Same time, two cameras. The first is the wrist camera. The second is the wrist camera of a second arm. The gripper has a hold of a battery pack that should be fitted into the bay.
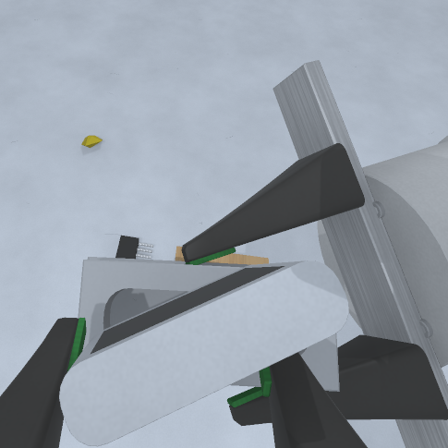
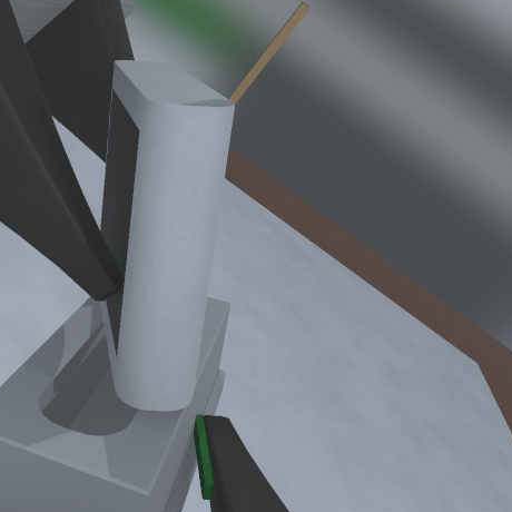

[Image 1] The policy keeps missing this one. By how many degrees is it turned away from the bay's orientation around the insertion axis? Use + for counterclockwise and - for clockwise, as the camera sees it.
25°

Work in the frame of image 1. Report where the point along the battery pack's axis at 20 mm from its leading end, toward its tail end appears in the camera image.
(192, 331)

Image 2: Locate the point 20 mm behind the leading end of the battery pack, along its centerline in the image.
(147, 226)

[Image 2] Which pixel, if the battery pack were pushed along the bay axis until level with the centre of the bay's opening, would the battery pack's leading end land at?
(135, 336)

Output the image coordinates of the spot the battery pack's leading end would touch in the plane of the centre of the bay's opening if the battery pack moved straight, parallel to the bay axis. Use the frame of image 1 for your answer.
(184, 321)

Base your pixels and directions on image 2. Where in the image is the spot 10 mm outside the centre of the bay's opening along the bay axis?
(133, 298)

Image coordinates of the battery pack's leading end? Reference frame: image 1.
(184, 322)

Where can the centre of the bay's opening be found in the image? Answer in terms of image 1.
(206, 322)

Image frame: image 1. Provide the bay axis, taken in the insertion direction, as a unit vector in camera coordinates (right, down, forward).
[0.02, 0.31, 0.95]

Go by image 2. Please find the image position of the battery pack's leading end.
(136, 325)

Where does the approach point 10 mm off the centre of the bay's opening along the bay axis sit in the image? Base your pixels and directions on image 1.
(209, 326)

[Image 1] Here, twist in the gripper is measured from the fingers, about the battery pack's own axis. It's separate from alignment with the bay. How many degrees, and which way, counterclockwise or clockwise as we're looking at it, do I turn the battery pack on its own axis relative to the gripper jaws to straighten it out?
25 degrees clockwise

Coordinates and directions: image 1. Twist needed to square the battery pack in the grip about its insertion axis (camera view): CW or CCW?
CW

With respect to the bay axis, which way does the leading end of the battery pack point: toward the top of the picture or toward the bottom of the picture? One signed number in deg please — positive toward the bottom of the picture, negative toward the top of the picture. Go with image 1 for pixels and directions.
-1

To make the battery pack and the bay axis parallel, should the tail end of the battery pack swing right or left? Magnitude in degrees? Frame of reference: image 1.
3 deg left

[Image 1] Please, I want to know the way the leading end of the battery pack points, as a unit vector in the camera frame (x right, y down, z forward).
[-0.04, 0.29, 0.96]

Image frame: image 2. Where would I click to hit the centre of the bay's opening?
(126, 349)
